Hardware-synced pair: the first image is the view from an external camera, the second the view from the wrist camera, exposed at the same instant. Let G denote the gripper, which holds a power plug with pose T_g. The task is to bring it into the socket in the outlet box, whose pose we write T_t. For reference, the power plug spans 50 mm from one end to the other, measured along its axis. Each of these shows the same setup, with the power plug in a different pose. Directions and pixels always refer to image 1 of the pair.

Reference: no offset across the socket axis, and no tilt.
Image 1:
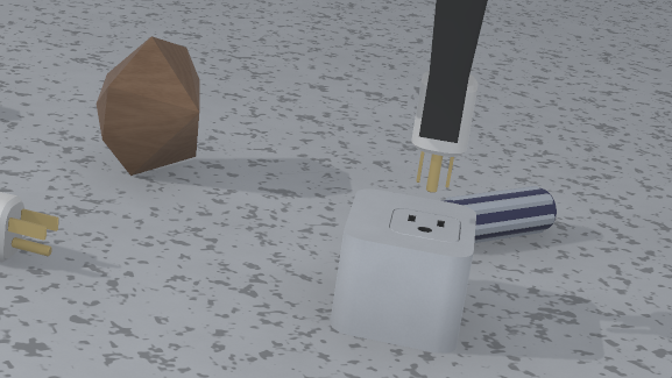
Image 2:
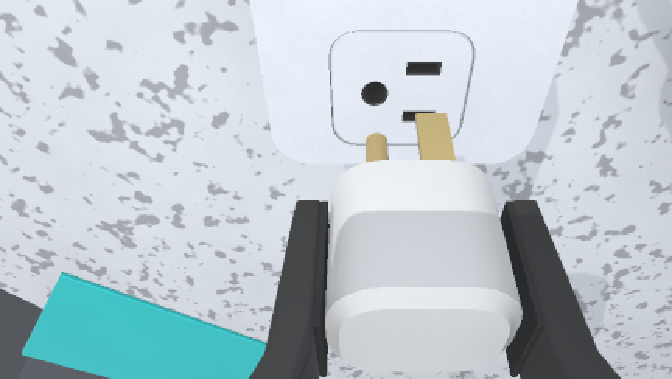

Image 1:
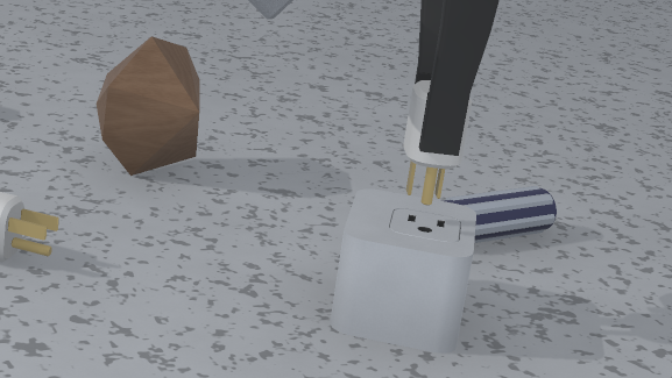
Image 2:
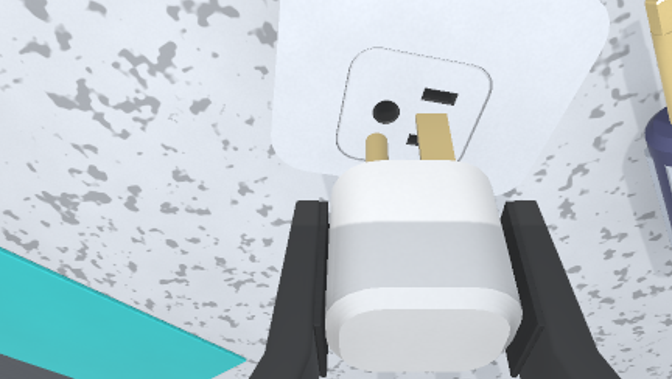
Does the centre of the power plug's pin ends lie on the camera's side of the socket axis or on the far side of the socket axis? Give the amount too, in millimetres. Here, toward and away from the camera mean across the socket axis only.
camera's side, 3.0 mm

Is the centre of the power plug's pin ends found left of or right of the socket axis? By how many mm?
left, 2.3 mm

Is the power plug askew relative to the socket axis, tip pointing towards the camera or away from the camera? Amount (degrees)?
0 degrees
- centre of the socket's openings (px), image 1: (425,224)
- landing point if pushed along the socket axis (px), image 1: (419,226)

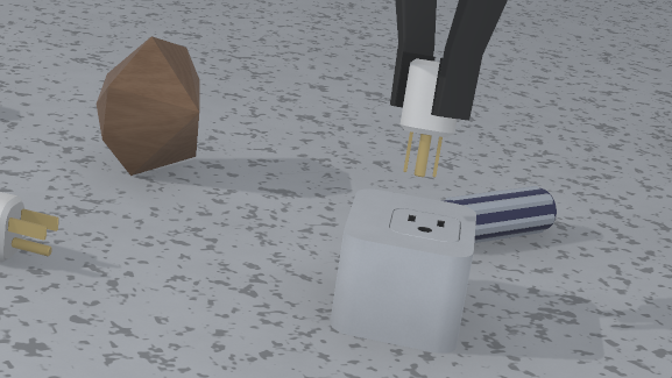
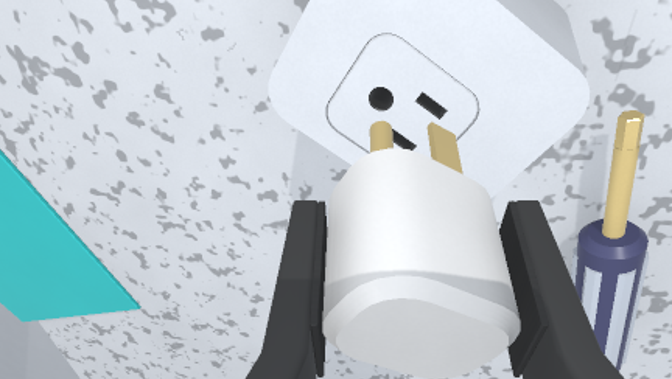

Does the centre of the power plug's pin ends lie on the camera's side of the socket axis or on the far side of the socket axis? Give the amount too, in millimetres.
far side, 0.5 mm

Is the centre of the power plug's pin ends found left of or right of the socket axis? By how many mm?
left, 6.1 mm

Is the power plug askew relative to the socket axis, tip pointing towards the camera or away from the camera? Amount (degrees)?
towards, 13 degrees
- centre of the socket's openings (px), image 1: (425,224)
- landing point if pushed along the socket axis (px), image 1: (411,221)

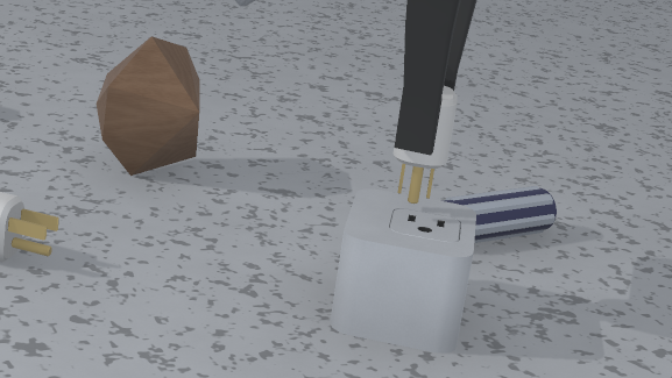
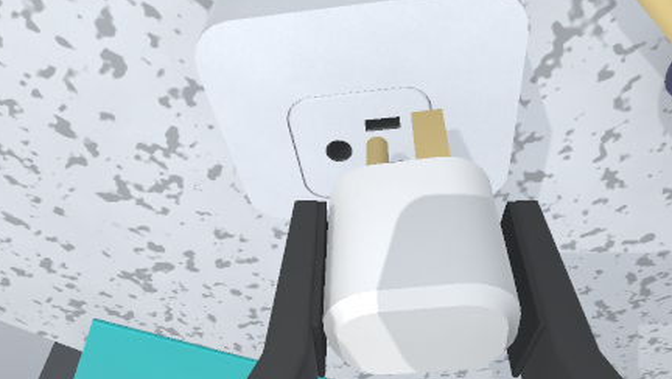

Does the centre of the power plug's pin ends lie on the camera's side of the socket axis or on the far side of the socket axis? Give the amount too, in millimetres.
far side, 9.6 mm

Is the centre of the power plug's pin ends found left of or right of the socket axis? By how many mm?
left, 7.2 mm

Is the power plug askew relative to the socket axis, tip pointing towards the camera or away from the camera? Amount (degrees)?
0 degrees
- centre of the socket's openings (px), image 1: (425,224)
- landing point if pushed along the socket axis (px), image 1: (410,214)

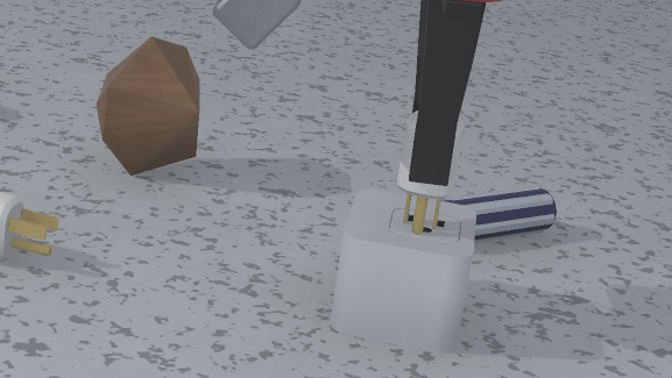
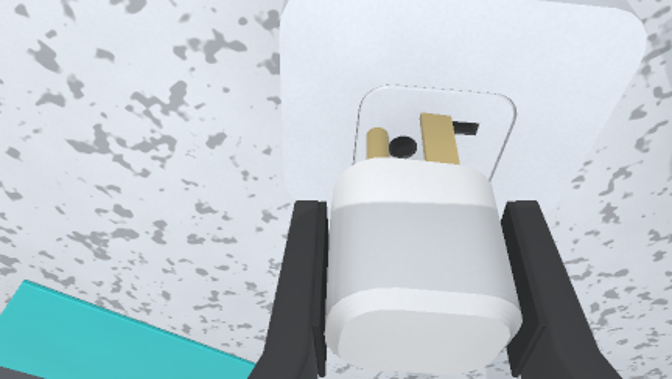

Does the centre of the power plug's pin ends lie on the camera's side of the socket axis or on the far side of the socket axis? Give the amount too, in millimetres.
camera's side, 6.0 mm

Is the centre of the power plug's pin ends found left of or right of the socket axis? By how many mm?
left, 2.8 mm

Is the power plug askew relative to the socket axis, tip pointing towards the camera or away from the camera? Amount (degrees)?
0 degrees
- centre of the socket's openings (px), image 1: (425,224)
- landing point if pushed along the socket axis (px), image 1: (418,228)
